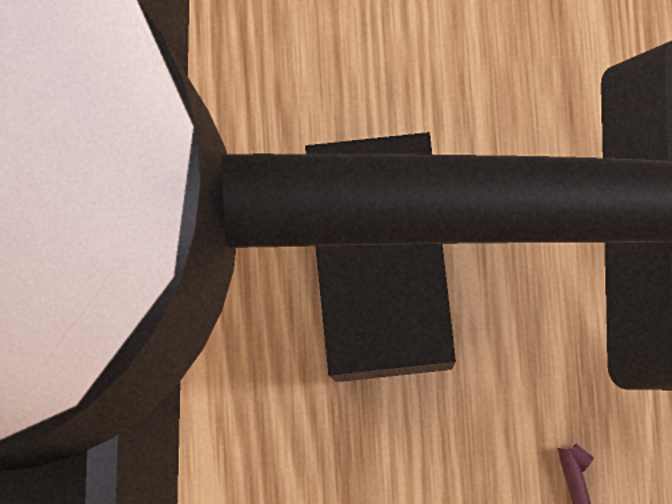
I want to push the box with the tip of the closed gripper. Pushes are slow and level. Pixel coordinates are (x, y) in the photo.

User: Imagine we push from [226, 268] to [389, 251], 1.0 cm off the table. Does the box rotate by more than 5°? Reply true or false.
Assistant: true
